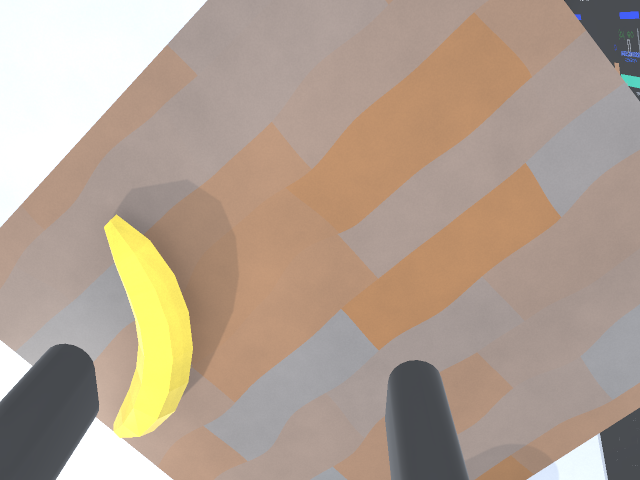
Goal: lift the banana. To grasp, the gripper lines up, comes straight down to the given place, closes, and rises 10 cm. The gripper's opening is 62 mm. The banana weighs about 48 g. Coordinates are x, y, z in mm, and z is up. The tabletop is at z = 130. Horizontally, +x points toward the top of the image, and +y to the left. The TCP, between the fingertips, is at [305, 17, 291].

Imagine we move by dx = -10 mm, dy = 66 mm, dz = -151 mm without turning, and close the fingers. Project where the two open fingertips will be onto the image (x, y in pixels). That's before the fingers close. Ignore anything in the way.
[90, 212] and [222, 218]

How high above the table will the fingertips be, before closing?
10 mm

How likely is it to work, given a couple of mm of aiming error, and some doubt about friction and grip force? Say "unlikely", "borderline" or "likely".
unlikely

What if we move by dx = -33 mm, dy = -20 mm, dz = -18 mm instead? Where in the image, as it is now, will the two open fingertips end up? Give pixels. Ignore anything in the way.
[216, 455] and [453, 468]
